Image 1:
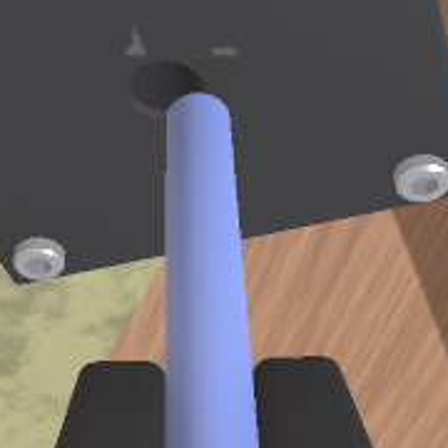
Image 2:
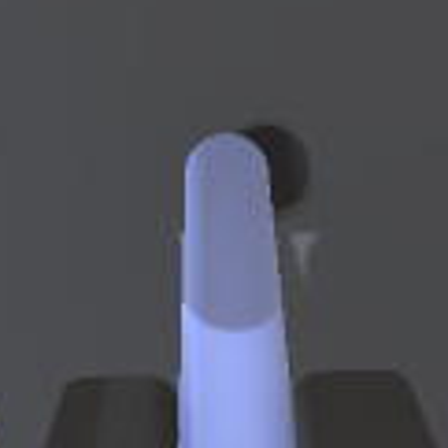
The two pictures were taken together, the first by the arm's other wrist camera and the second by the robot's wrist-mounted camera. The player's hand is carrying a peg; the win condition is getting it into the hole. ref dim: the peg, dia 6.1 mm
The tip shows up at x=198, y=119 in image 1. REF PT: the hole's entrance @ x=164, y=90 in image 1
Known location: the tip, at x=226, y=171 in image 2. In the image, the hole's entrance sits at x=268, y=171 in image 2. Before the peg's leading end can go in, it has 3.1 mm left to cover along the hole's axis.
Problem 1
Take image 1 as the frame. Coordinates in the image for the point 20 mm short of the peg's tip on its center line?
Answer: x=204, y=271
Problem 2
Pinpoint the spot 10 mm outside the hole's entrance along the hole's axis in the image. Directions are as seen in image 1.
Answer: x=164, y=169
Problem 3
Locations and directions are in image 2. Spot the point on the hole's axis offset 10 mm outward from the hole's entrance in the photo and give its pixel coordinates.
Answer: x=274, y=212
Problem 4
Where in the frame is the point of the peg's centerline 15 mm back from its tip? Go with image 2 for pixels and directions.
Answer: x=230, y=278
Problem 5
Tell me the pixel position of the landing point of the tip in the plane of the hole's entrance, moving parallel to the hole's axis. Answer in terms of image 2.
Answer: x=226, y=160
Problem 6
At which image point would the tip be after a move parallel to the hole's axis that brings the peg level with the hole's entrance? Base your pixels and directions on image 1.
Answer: x=197, y=96
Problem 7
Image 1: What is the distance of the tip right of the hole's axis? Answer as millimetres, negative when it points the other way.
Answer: 3.2
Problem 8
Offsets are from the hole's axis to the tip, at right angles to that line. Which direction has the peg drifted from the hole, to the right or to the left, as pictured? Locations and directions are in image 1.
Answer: It has drifted to the right.
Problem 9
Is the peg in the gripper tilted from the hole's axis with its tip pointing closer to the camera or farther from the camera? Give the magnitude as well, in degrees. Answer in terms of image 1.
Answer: 10° farther
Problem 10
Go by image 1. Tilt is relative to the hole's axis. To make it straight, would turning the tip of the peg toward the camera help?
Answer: Yes
